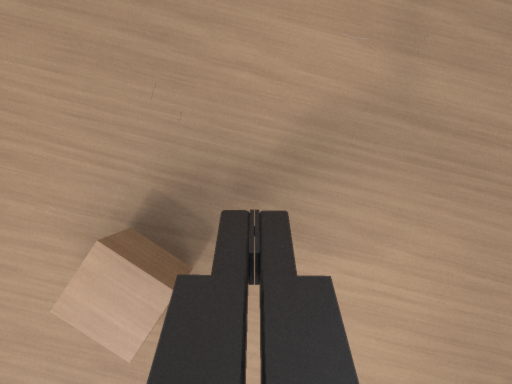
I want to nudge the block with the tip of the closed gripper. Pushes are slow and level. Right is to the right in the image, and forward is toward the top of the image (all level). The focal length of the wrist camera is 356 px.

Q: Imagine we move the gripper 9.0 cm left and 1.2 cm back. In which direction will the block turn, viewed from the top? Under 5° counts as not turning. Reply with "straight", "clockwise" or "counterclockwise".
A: counterclockwise

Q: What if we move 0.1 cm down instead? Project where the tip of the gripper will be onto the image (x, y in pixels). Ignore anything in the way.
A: (254, 224)

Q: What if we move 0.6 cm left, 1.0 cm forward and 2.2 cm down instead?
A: (244, 201)
